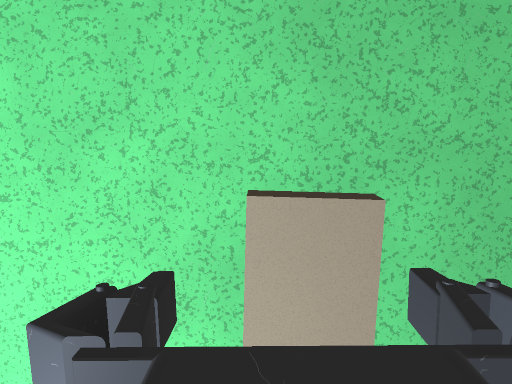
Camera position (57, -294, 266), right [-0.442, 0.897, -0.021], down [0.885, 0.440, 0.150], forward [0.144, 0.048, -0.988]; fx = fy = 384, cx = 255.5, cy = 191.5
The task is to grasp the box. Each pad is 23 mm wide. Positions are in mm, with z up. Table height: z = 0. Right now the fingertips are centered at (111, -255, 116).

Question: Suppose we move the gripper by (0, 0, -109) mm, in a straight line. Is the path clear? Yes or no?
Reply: No

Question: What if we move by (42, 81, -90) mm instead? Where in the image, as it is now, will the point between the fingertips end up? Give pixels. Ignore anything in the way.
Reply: (360, 344)

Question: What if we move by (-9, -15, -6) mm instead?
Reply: (267, 256)

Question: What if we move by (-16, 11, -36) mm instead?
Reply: (320, 248)

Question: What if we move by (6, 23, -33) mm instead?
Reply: (322, 298)

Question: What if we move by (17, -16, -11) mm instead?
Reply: (240, 302)

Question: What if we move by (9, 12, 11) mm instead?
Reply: (310, 340)

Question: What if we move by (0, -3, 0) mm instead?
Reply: (283, 292)

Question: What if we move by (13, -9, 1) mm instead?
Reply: (256, 312)
